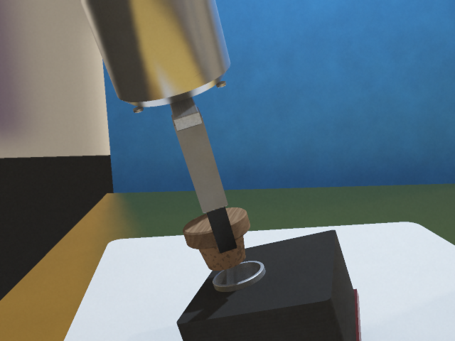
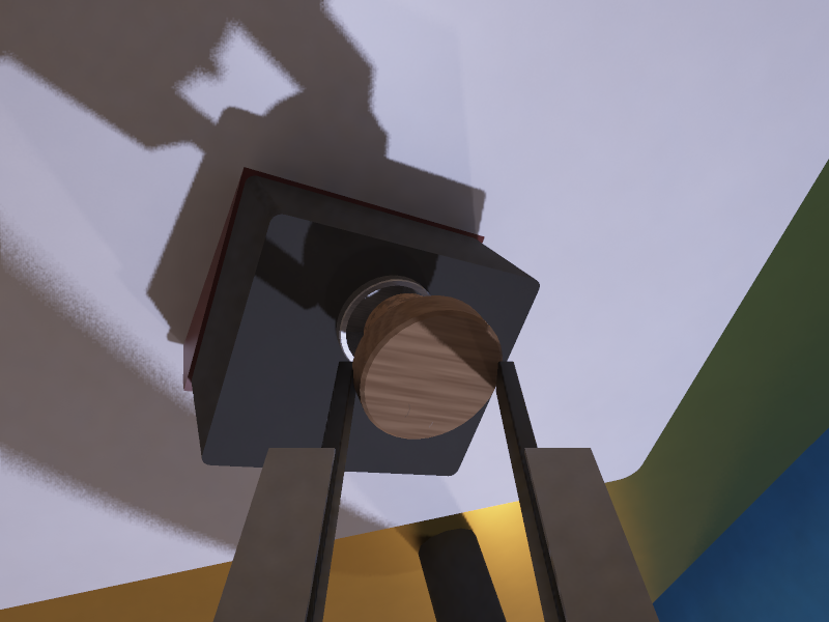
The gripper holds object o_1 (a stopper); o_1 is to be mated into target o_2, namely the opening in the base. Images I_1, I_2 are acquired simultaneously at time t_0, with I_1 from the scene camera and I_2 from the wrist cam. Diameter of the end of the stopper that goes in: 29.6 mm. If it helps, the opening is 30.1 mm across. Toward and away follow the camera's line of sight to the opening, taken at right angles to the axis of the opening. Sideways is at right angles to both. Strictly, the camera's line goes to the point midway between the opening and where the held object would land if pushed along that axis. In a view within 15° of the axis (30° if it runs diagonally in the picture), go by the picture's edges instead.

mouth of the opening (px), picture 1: (237, 272)
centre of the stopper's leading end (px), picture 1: (226, 261)
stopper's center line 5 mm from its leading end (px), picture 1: (224, 253)
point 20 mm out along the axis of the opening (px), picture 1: (228, 243)
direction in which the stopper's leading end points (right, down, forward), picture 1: [0.28, 0.95, 0.17]
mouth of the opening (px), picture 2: (390, 328)
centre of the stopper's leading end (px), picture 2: (402, 329)
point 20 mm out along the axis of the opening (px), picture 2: (413, 357)
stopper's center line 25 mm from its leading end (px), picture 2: (430, 372)
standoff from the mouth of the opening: 0.9 cm
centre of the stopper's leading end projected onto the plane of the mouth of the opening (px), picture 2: (391, 316)
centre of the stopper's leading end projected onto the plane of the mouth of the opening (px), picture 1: (231, 274)
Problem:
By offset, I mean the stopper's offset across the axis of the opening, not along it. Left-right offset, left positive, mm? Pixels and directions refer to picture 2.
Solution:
-3 mm
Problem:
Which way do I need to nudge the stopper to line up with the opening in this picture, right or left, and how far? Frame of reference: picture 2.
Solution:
Left, 3 mm
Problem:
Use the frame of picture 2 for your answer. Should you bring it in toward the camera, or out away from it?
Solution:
Out away from it
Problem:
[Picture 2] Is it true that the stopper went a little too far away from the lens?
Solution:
No
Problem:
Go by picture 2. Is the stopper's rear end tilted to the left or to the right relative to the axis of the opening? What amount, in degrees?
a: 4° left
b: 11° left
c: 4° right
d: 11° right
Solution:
a
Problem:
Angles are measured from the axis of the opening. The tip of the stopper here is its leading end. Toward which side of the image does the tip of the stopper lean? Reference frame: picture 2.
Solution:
Right
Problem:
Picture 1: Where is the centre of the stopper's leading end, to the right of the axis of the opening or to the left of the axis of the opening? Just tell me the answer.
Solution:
left
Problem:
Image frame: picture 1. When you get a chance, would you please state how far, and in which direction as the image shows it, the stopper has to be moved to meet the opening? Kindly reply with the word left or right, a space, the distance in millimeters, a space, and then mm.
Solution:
right 4 mm
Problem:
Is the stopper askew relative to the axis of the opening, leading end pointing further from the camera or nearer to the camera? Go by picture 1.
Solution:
further
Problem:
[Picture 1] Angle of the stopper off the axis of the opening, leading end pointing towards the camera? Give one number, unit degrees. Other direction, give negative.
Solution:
-3
